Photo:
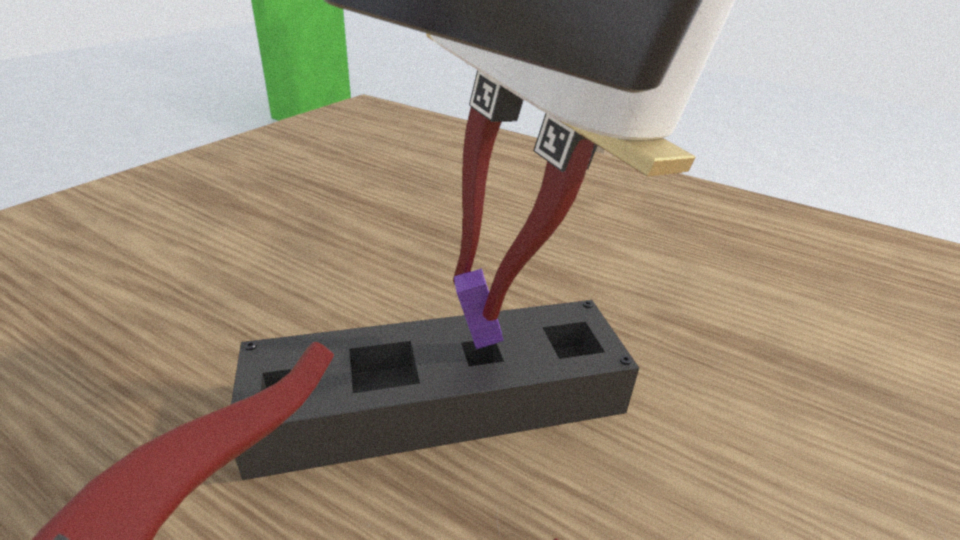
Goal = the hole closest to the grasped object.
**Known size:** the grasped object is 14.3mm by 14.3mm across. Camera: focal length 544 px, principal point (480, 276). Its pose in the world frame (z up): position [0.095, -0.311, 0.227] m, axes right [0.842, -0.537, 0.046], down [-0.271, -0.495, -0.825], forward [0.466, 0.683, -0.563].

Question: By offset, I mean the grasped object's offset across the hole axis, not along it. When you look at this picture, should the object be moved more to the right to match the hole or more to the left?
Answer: left

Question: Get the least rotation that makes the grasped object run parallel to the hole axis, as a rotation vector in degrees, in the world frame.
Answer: [10, 14, 0]

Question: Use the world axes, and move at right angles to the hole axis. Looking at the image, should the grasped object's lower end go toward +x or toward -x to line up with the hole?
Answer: -x

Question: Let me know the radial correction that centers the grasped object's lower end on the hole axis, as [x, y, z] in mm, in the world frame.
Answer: [-2.6, 0.9, 0.0]

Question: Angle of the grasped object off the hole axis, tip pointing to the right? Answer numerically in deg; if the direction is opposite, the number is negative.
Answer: 18

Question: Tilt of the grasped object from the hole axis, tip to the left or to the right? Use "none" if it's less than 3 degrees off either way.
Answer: right

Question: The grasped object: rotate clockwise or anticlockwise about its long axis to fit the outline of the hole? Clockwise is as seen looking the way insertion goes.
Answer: anticlockwise

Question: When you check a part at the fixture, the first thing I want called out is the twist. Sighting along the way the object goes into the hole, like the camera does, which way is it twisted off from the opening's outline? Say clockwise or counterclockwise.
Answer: clockwise

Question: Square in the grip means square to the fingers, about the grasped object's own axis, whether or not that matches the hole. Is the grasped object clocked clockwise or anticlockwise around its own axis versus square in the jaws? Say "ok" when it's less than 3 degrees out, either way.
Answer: clockwise

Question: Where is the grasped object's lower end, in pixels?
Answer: (488, 336)

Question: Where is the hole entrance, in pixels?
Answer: (482, 351)

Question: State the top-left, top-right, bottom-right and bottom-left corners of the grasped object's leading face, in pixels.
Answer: (473, 332), (499, 324), (503, 341), (476, 349)

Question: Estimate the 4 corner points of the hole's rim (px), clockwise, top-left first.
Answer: (460, 342), (494, 337), (504, 361), (468, 366)

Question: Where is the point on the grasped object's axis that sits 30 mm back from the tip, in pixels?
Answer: (472, 290)

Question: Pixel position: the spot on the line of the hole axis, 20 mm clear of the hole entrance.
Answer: (484, 322)

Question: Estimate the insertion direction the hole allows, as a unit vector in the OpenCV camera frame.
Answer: [-0.05, 0.83, 0.56]

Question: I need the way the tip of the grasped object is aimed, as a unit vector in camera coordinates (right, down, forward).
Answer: [0.26, 0.81, 0.53]

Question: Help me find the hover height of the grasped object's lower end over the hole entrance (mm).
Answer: 10.0 mm

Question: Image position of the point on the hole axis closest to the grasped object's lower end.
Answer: (483, 337)

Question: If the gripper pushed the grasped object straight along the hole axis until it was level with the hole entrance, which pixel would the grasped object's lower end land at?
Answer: (487, 351)

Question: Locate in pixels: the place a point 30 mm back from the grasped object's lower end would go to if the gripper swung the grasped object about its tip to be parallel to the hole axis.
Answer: (491, 289)

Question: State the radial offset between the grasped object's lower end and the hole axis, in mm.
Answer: 2.7 mm

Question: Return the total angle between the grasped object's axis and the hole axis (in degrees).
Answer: 18 degrees
